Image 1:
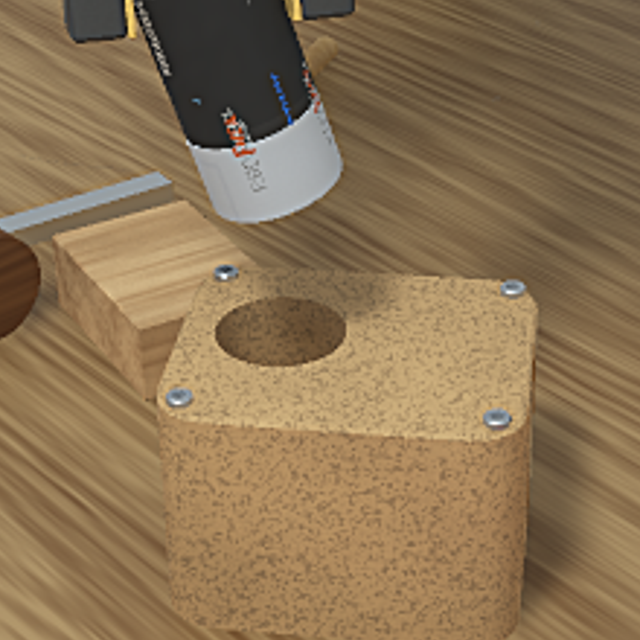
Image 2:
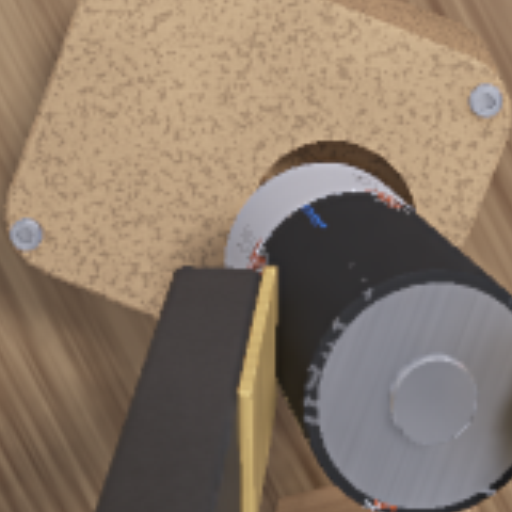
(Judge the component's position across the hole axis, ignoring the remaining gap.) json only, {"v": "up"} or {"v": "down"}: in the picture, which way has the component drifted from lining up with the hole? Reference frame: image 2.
{"v": "up"}

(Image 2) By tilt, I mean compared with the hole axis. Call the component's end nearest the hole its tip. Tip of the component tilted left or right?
Left

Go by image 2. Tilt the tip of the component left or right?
Right

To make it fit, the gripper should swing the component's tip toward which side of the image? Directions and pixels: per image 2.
Right
